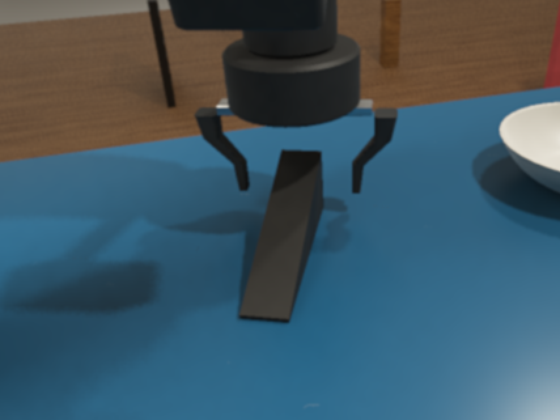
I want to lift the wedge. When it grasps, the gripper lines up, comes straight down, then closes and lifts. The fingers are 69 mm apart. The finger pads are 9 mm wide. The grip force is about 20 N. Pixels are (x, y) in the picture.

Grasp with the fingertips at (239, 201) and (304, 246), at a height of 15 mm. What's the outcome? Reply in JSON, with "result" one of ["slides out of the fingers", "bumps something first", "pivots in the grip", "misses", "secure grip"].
{"result": "bumps something first"}
